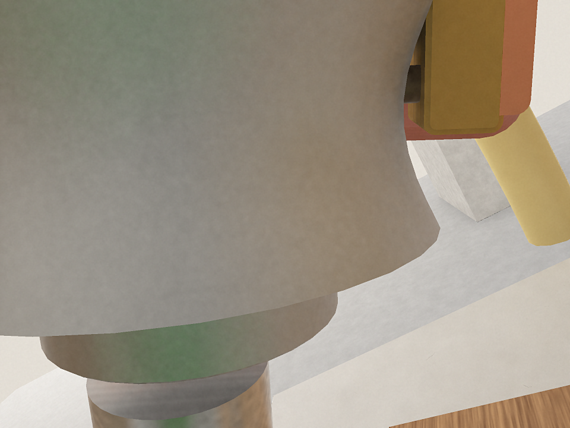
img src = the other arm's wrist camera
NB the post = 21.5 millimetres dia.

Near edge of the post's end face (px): (184, 416)
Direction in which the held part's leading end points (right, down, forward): [0.07, 0.98, 0.20]
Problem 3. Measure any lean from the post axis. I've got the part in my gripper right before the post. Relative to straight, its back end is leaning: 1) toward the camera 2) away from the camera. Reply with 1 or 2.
2
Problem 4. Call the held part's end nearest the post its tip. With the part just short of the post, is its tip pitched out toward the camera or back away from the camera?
Out toward the camera
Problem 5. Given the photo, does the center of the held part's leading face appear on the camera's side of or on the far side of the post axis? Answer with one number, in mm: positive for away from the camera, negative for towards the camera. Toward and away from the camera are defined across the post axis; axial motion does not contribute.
-3.0
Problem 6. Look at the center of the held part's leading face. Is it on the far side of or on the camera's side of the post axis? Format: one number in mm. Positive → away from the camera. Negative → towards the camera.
-3.0
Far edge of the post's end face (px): (178, 323)
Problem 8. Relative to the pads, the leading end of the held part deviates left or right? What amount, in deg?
Right, 1 degree
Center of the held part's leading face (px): (197, 307)
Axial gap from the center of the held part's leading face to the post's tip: 8.1 mm
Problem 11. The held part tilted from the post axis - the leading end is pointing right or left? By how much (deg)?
0 degrees
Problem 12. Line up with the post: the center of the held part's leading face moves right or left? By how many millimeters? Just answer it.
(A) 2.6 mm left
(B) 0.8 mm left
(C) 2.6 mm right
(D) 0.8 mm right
A
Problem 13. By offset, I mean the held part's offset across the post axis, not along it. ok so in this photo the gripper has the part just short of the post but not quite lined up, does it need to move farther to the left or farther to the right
farther to the left
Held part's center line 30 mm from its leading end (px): (166, 27)
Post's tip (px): (180, 361)
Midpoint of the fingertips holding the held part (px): (159, 1)
